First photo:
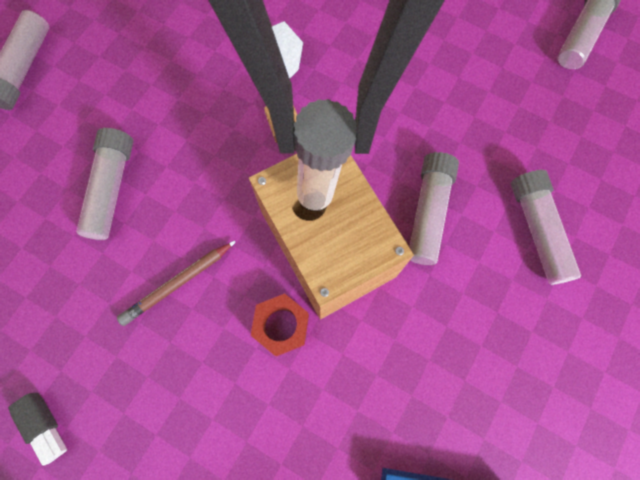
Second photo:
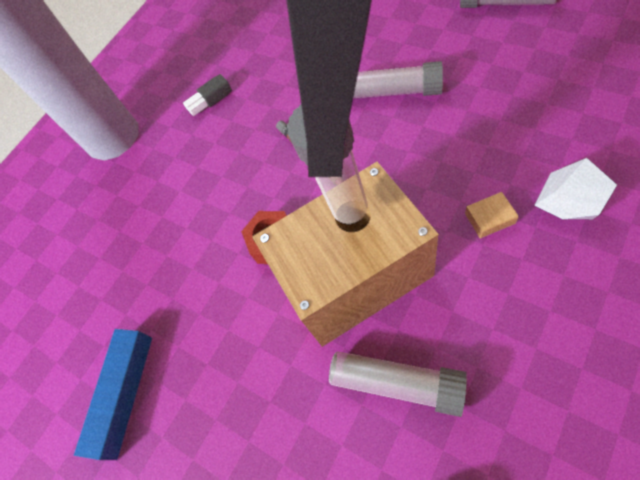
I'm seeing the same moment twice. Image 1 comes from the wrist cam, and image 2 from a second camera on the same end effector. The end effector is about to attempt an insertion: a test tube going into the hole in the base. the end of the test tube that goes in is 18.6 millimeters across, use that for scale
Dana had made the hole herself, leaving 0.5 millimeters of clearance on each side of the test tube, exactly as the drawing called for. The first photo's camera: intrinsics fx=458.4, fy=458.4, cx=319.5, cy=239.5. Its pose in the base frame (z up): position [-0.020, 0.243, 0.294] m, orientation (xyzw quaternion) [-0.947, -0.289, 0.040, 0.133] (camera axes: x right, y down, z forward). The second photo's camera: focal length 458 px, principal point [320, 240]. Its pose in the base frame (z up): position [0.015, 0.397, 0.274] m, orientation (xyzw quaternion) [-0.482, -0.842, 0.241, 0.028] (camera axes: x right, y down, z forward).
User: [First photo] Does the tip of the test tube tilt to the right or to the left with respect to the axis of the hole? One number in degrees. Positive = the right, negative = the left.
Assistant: -4

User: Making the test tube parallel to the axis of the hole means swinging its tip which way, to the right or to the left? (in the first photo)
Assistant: right

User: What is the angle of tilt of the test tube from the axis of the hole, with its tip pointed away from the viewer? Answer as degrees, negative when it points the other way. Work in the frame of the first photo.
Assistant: 3

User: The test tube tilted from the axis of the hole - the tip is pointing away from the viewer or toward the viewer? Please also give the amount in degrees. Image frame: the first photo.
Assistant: away, 3°
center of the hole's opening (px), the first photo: [309, 204]
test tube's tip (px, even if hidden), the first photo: [314, 193]
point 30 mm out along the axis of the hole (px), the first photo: [307, 182]
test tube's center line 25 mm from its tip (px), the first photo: [317, 175]
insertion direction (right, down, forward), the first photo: [0.00, 0.28, 0.96]
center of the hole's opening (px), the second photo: [352, 216]
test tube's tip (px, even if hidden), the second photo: [349, 207]
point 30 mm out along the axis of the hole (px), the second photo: [345, 186]
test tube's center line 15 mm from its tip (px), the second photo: [344, 193]
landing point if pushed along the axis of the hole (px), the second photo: [353, 221]
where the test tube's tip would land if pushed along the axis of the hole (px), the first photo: [315, 203]

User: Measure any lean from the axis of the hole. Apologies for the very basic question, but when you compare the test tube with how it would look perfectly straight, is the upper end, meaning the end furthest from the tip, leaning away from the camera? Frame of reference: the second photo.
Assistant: No

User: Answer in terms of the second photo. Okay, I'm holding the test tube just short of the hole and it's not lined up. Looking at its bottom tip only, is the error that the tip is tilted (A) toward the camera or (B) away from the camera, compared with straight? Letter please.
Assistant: B
